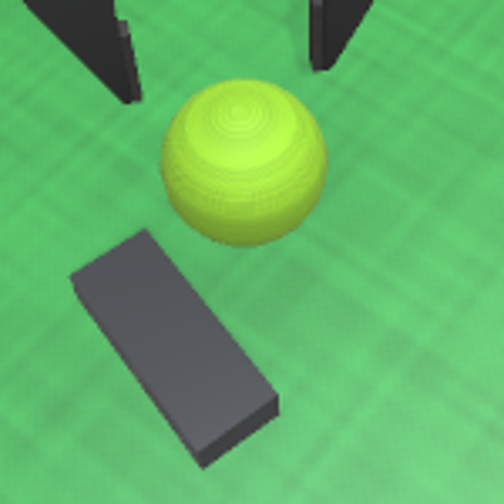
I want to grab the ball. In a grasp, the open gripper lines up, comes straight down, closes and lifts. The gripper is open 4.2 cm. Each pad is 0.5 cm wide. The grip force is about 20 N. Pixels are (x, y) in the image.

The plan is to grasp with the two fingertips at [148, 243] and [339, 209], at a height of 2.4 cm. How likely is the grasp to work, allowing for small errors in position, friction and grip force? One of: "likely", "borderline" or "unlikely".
unlikely
